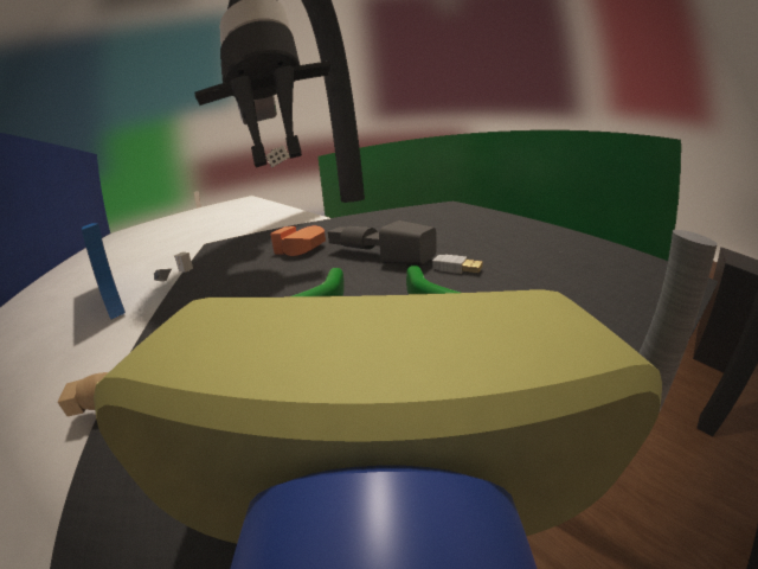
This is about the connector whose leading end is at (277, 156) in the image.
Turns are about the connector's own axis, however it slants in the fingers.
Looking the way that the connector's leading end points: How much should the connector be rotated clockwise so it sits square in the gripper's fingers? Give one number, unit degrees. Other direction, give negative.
-17.3

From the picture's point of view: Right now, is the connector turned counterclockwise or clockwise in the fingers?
counterclockwise

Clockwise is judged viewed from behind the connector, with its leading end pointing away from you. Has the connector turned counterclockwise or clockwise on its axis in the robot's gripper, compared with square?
clockwise
